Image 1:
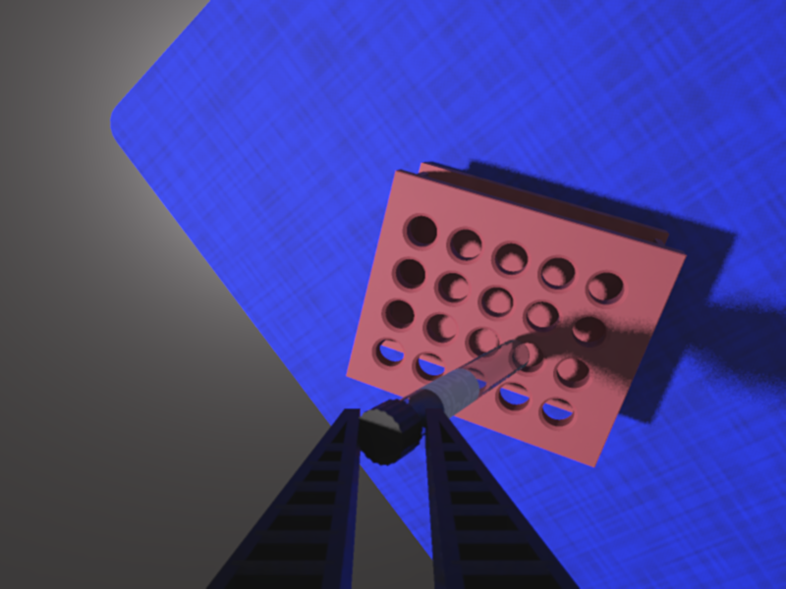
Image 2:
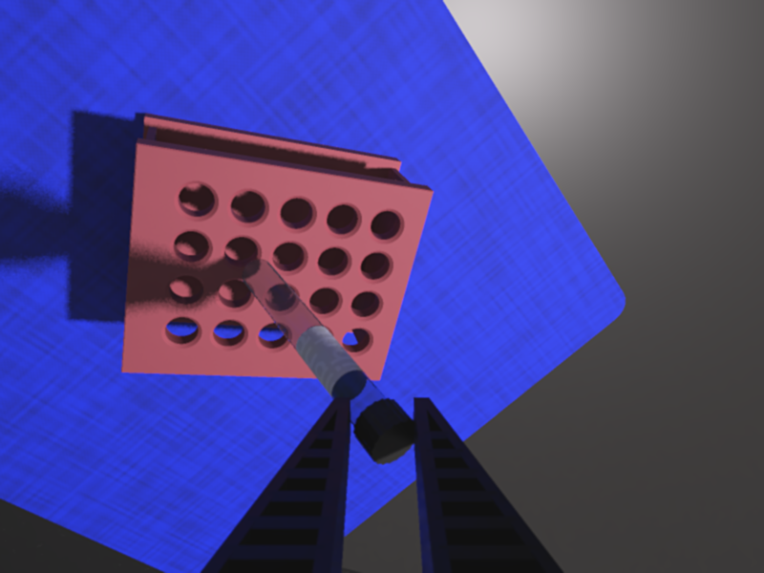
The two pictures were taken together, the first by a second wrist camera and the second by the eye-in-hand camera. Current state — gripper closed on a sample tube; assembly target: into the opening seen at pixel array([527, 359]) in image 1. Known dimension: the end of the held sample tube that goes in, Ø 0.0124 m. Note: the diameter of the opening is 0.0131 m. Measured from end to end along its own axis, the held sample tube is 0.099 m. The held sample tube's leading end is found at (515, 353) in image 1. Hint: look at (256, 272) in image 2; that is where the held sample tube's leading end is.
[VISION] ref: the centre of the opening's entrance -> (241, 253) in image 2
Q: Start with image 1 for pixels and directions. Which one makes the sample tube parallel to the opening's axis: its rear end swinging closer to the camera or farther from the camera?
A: Farther
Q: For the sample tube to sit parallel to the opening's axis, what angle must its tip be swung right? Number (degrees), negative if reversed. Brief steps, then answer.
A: Tip at (515, 353)
50 mm back along its center line: (460, 387)
If it were straight, that would be at (501, 410)
The difference has a component of 45.0 px left
At about 3.1 px/mm, that's 45.0 / 3.1 = 14.5 mm
Its rear end leans asin(14.5 / 50) = 17° that way, so its tip points right
Final answer: -17
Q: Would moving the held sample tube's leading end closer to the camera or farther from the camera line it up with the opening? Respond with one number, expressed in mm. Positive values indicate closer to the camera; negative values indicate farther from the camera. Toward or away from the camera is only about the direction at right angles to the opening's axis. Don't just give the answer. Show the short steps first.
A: Image 1: tip at (515, 353), opening at (527, 359)
Image 2: tip at (256, 272), opening at (241, 253)
Let g be the gap along the axis, d the offset away from image 1's camera, and s the offset to the right in image 1
s ≈ -5.2 mm
In image 1 it looks -1.1 mm out along the axis: 0.38 g + 0.92 d + 0.02 s = -1.1
In image 2 it looks 8.1 mm out along the axis: 0.41 g - 0.89 d - 0.17 s = 8.1
Solving: g = 8.0 mm, d = -4.4 mm
Final answer: -4.4
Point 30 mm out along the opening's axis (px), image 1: (521, 389)
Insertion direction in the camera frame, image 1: [0.28, -0.27, 0.92]
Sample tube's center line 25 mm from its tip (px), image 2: (283, 304)
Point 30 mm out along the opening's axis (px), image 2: (247, 288)
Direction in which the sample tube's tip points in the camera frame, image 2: [-0.53, -0.49, 0.69]
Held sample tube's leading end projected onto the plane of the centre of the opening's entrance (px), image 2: (254, 263)
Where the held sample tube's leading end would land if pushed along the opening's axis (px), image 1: (517, 346)
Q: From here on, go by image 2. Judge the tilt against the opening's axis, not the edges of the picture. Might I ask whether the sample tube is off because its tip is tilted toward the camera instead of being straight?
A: Yes
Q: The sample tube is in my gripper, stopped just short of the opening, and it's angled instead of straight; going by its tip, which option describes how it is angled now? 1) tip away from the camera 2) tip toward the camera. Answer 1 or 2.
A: 2
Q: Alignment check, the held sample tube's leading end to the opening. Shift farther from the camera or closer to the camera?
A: Closer
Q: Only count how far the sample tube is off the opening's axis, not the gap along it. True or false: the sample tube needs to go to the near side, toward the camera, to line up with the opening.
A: True
